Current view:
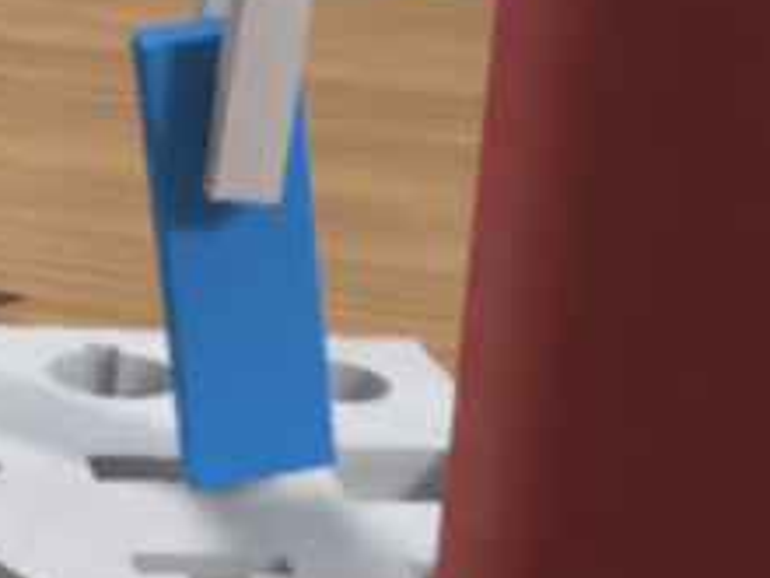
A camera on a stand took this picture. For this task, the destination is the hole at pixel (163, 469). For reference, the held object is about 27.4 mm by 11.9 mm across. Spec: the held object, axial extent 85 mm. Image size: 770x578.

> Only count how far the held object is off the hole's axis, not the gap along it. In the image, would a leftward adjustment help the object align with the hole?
Yes
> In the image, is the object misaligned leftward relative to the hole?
No
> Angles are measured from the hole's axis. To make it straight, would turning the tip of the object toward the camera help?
Yes
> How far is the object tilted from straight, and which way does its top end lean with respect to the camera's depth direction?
5.8 degrees, top end toward the camera
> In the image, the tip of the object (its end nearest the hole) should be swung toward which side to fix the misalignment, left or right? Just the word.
left
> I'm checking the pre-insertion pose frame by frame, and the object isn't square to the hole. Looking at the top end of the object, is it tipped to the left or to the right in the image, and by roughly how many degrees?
To the left, about 11.4°
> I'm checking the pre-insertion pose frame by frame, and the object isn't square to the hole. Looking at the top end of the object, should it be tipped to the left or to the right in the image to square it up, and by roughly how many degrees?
To the right, about 11.4°
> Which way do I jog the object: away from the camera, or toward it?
away
